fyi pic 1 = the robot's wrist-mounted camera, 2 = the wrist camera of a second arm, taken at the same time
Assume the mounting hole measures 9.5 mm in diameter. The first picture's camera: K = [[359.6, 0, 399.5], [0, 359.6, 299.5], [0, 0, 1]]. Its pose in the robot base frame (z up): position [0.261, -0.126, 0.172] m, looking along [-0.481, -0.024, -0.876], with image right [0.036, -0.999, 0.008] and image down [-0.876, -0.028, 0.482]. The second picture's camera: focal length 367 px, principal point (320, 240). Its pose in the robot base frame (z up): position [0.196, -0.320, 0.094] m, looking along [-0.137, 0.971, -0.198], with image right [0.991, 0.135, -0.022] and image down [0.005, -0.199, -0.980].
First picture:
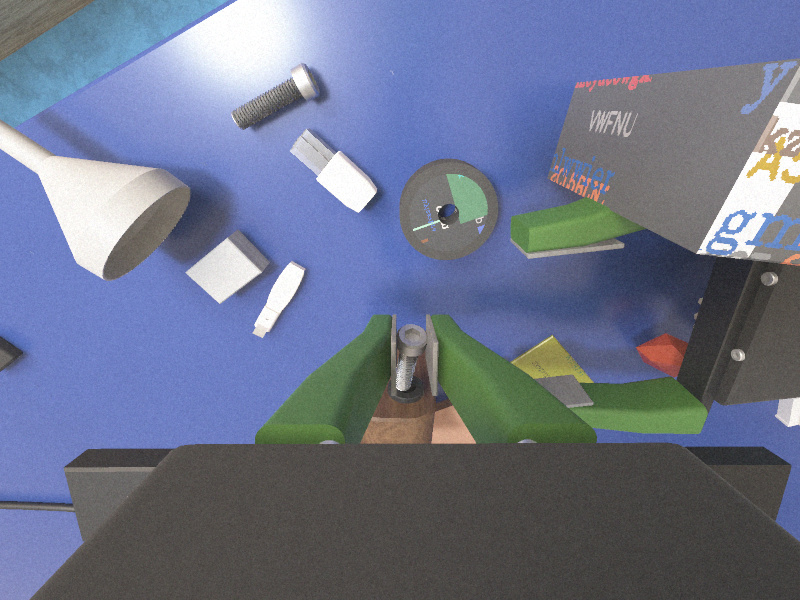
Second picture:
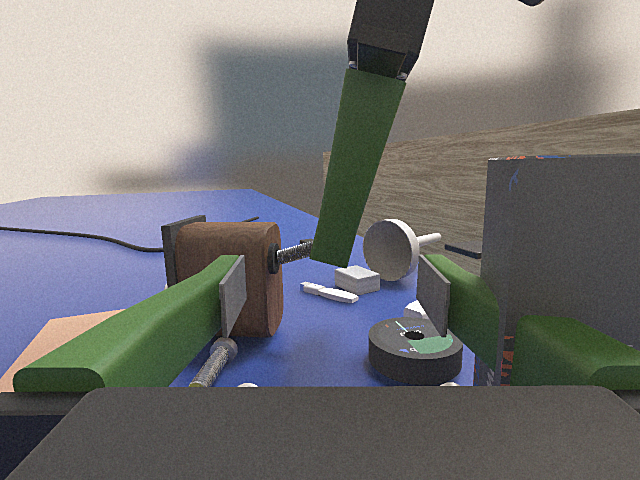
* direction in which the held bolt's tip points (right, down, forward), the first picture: [-0.11, 0.69, 0.71]
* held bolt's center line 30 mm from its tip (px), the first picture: (410, 344)
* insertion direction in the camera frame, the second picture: [-0.99, -0.01, 0.14]
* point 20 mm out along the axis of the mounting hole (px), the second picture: (313, 258)
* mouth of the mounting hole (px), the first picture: (406, 385)
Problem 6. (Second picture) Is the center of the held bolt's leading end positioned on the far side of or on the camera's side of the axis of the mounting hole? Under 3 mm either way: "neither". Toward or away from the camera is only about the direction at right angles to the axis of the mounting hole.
neither
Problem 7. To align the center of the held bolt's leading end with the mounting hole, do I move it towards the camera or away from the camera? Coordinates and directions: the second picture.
towards
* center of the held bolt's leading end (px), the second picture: (279, 257)
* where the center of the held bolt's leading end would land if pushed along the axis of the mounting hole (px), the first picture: (402, 385)
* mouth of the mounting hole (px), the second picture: (276, 258)
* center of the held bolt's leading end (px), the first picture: (402, 383)
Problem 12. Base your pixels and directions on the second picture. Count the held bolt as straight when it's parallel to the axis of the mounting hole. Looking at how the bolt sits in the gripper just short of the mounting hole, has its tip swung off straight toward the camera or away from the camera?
Its tip has swung 8.4° away from the camera.
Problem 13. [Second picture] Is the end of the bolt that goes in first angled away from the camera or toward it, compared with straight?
away
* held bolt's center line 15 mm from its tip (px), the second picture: (305, 250)
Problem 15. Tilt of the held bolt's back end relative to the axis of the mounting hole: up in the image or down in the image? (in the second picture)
up
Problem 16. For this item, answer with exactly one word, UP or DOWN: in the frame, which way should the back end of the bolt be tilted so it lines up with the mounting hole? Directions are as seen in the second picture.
DOWN
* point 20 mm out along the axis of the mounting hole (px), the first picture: (408, 350)
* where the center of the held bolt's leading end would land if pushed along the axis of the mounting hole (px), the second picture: (277, 257)
